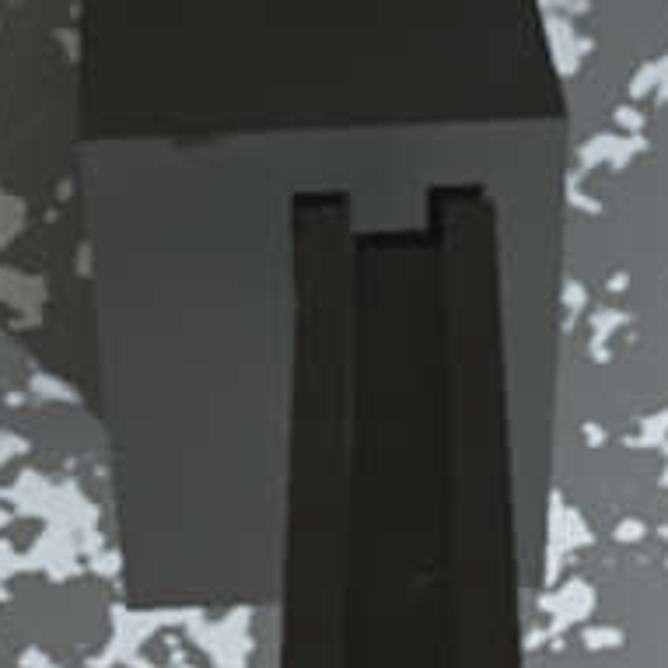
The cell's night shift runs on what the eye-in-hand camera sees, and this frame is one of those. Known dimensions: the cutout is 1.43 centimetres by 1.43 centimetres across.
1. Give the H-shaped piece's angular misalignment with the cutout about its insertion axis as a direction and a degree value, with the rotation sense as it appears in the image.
anticlockwise 3 deg
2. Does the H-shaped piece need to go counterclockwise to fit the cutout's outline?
No
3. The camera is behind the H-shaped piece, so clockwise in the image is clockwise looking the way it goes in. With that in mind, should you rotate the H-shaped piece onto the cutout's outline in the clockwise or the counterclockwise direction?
Rotate it in the clockwise direction.
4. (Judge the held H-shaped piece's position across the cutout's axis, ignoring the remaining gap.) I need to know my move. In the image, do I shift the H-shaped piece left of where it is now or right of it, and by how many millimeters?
Left of it, 1 mm
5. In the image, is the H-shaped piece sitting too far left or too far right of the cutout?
Right
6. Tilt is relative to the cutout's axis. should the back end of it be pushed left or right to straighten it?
right
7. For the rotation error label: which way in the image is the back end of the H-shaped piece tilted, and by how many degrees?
Left, 5°
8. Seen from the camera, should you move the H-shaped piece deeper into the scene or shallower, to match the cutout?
Deeper
